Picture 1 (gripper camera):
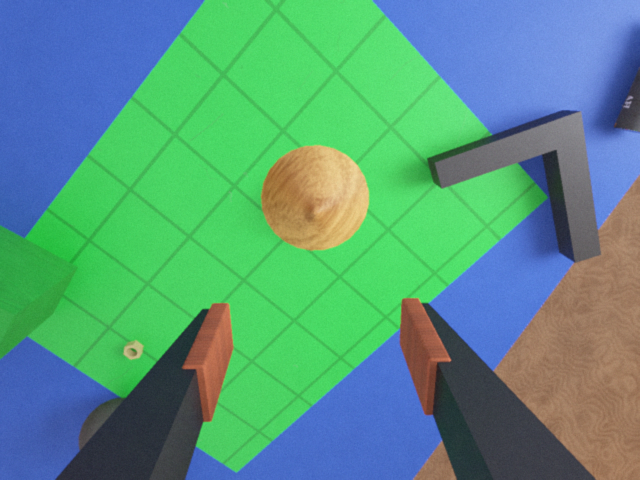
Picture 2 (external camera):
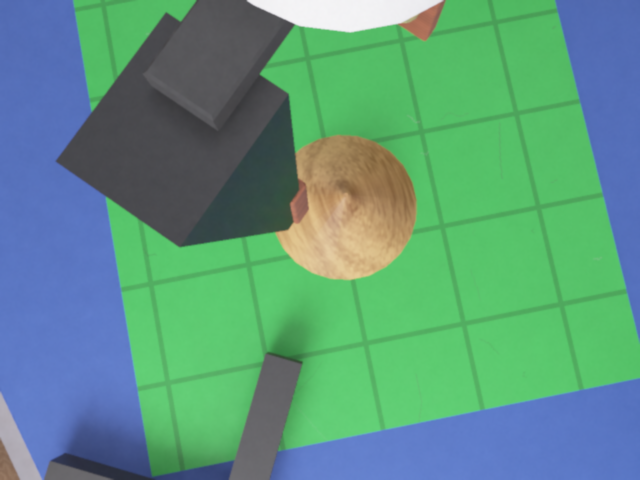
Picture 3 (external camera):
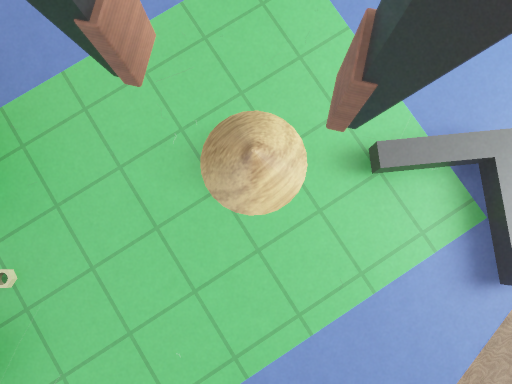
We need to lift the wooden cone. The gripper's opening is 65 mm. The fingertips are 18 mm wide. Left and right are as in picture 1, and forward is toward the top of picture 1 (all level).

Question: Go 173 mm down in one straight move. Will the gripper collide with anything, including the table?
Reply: Yes
